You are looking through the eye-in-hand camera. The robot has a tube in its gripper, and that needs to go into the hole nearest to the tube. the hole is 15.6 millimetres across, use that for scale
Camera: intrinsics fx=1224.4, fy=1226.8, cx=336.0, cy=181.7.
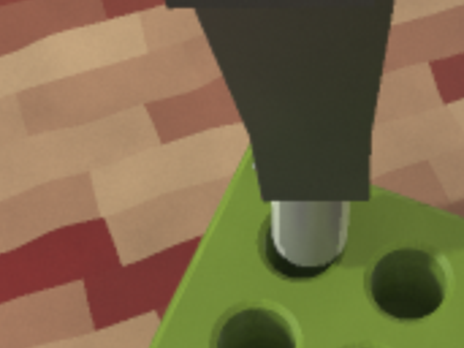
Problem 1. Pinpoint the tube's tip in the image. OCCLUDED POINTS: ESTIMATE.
(309, 234)

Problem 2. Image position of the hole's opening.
(301, 241)

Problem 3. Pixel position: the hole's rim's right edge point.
(339, 238)

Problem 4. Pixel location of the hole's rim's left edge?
(264, 243)

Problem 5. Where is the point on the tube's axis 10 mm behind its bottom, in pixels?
(310, 214)

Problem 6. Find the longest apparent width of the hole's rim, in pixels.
76

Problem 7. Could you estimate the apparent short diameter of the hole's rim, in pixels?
69

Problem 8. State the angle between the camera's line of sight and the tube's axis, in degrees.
23.0

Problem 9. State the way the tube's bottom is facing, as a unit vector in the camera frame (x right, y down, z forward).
[-0.03, 0.43, 0.90]

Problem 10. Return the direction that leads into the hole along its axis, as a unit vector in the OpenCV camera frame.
[0.00, 0.44, 0.90]

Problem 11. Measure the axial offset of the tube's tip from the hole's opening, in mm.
3.8

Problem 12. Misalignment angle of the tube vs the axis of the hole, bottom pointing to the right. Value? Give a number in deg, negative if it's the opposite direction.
-2.1

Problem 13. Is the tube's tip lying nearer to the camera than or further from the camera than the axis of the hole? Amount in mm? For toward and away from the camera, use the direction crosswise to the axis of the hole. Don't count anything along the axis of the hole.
0.2 mm nearer

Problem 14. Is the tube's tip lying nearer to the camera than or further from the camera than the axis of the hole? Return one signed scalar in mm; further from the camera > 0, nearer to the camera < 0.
-0.2
